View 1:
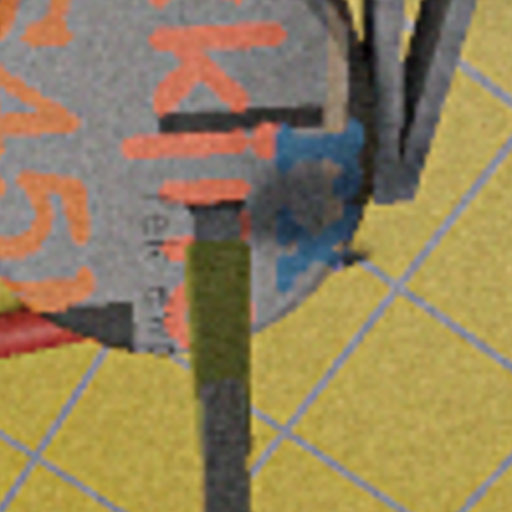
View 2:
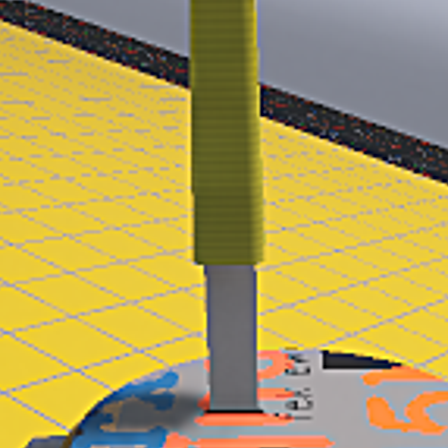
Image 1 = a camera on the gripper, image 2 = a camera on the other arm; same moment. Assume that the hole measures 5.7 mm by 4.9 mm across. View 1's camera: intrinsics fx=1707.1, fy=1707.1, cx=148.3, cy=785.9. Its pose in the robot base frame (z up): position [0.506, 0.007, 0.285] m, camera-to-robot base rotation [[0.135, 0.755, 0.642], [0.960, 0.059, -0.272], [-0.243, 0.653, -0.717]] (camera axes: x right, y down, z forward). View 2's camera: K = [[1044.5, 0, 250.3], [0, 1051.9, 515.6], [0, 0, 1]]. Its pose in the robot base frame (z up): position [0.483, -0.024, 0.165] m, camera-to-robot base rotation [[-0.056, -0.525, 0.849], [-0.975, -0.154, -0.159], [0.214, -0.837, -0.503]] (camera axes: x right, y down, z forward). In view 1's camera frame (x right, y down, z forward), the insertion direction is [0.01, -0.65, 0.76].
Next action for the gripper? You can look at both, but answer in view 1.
It's lined up and straight, so guide it straight in.
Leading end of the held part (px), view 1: (215, 219)
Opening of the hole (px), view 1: (215, 219)
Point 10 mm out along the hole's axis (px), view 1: (217, 260)
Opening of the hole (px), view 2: (234, 406)
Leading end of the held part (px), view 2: (234, 404)
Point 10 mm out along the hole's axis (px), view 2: (231, 306)
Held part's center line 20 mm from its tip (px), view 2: (228, 194)
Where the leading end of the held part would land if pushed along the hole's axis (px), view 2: (234, 406)
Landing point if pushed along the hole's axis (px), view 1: (215, 219)
